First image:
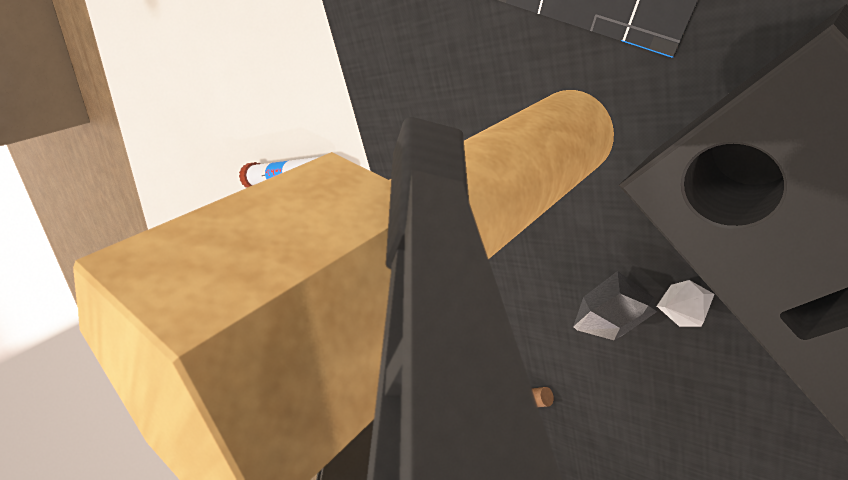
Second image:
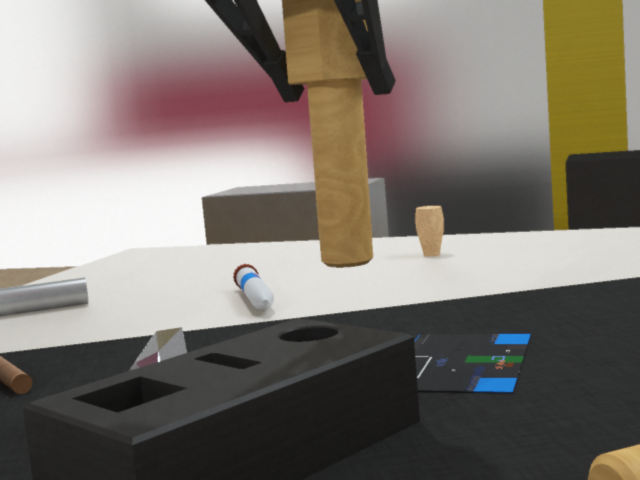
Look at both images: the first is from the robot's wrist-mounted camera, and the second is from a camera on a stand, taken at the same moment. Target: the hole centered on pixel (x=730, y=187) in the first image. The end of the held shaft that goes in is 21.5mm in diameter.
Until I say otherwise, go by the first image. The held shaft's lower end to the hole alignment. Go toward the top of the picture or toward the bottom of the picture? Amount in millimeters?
Down, 12.1 mm

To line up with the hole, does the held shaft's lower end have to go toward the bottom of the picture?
Yes

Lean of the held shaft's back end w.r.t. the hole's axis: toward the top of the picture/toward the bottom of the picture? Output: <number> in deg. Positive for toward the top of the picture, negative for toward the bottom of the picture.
1

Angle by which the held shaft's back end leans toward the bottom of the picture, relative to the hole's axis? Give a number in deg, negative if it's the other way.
-1
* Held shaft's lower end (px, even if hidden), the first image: (574, 131)
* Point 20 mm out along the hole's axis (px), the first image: (710, 218)
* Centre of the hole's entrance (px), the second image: (308, 333)
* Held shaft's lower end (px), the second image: (347, 263)
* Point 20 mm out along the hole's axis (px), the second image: (304, 280)
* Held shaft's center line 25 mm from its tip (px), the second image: (343, 202)
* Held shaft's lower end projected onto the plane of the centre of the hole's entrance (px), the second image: (351, 309)
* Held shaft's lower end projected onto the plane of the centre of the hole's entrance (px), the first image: (604, 110)

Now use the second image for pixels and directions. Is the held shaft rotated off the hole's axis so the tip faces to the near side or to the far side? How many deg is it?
0 degrees
